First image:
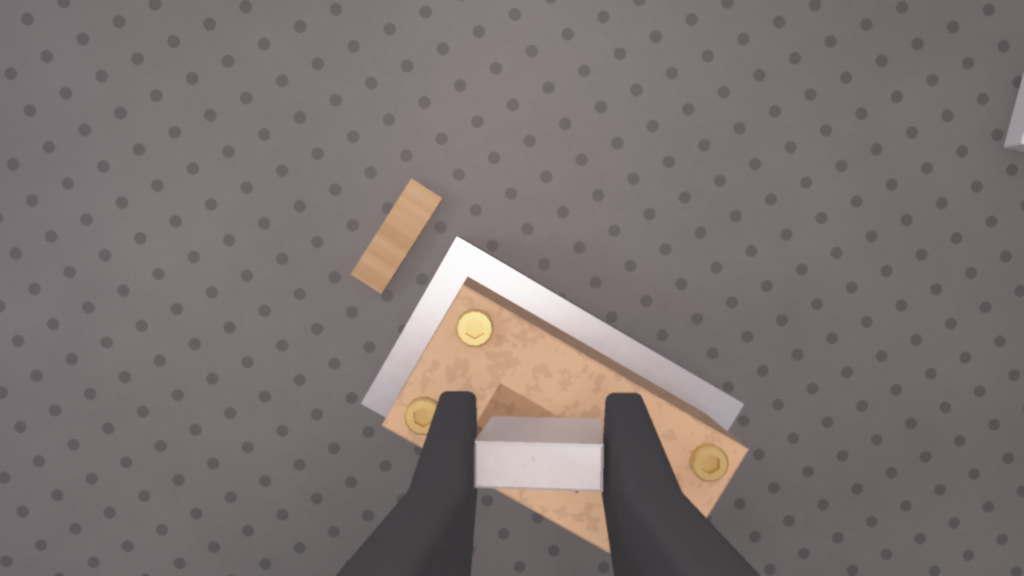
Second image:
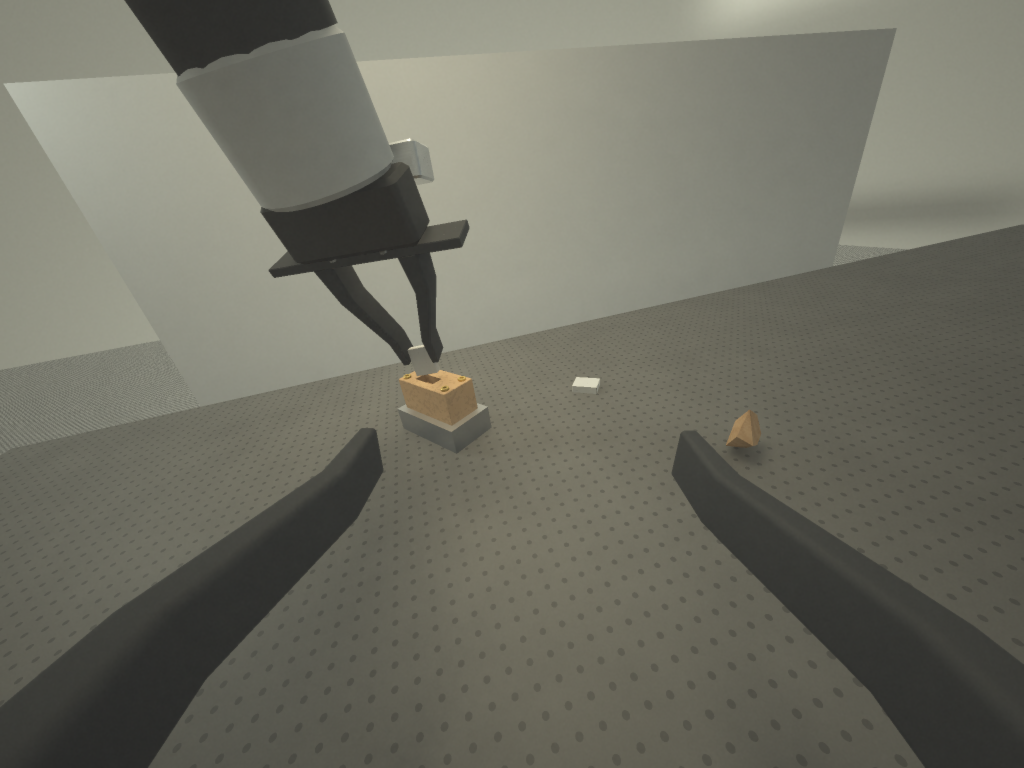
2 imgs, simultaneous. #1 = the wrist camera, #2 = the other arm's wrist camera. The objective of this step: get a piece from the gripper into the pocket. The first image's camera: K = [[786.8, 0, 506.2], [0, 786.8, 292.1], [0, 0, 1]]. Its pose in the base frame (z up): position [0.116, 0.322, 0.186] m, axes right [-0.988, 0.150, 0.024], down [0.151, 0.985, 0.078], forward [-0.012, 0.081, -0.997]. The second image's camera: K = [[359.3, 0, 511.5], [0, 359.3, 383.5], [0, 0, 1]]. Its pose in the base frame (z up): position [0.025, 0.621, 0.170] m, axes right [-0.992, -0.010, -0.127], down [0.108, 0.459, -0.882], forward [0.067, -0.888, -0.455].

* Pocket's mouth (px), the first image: [539, 438]
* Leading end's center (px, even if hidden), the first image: [545, 436]
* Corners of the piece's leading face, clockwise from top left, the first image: [495, 418], [597, 420], [597, 455], [494, 452]
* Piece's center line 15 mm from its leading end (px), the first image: [541, 454]
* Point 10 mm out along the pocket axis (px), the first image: [543, 454]
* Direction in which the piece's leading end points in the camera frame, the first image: [0.10, 0.00, 1.00]
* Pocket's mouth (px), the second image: [428, 379]
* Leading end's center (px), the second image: [428, 373]
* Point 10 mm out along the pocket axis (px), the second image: [425, 367]
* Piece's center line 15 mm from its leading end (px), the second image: [422, 356]
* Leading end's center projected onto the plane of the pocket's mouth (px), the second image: [430, 378]
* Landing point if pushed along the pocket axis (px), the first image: [544, 430]
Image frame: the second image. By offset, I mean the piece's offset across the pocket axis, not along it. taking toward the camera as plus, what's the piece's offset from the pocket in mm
-0.9 mm
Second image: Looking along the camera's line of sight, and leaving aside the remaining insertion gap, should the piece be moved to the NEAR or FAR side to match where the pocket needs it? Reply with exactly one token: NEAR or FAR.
NEAR
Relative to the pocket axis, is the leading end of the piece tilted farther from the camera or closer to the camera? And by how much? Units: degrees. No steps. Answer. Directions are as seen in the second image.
7° closer
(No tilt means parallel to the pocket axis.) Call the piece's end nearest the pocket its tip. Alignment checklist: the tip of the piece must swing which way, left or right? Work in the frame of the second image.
left
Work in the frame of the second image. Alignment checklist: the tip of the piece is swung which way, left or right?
right
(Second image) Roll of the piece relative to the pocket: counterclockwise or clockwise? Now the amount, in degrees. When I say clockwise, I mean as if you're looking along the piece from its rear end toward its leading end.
30° counterclockwise
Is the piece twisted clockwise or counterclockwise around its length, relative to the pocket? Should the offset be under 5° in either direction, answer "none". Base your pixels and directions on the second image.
Counterclockwise
